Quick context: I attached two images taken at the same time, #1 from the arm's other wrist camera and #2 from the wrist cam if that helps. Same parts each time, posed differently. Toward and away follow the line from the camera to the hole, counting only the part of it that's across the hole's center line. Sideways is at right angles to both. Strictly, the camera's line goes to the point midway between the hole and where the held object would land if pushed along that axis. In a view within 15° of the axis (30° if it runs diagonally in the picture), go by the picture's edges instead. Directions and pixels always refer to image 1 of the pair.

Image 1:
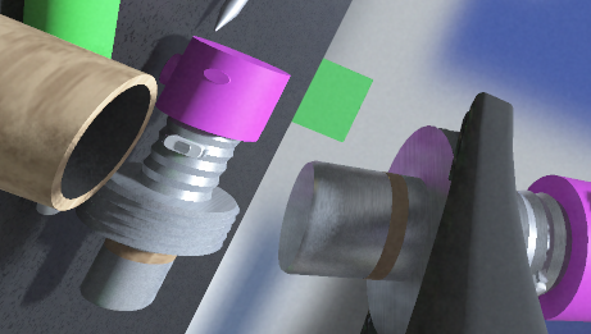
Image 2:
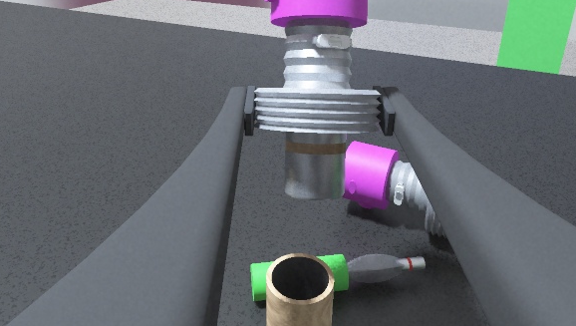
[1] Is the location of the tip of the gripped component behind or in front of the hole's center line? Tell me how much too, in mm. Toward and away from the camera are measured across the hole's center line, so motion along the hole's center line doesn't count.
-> 4.8 mm behind

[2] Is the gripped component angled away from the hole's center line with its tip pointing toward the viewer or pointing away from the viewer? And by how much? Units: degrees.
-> 17.2° toward

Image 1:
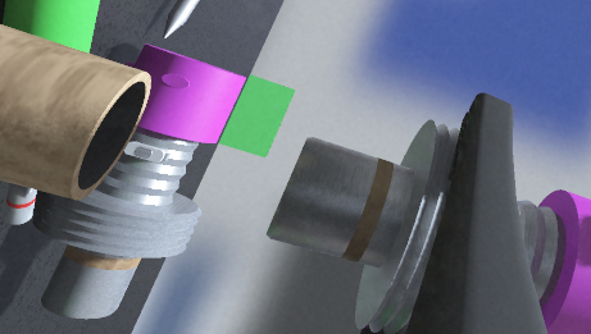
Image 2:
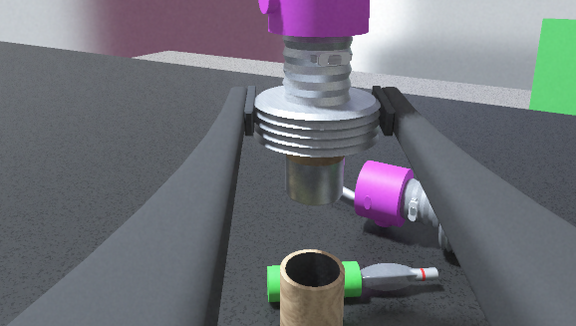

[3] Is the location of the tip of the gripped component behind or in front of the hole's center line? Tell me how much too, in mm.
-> 0.1 mm in front

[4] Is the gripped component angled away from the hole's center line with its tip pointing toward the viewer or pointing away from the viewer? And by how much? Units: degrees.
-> 0.0°

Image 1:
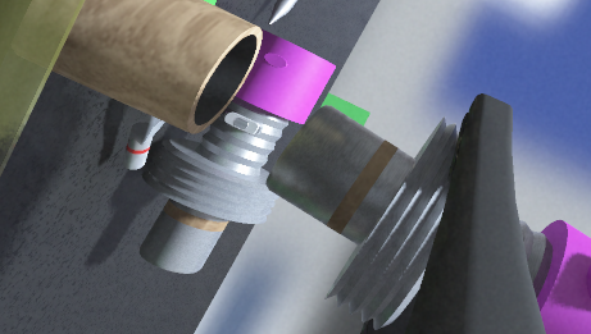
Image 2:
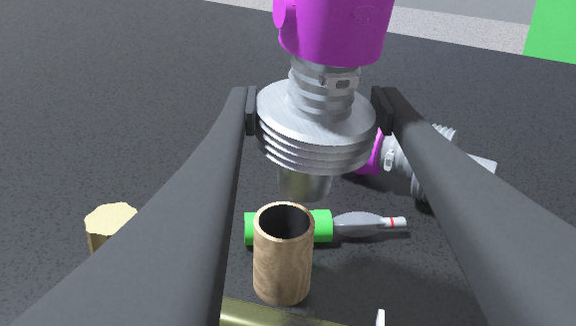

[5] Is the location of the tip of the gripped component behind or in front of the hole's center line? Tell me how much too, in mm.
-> 2.3 mm behind

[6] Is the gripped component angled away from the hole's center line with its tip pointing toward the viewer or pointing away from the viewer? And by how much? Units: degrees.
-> 1.2° away

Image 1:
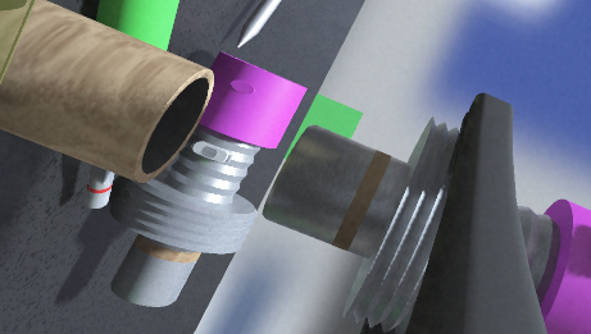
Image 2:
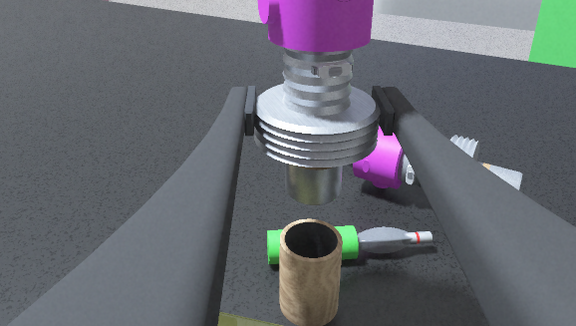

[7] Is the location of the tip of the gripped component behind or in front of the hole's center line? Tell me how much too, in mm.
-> 0.0 mm

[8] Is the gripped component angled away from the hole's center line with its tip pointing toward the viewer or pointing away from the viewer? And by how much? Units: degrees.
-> 0.0°
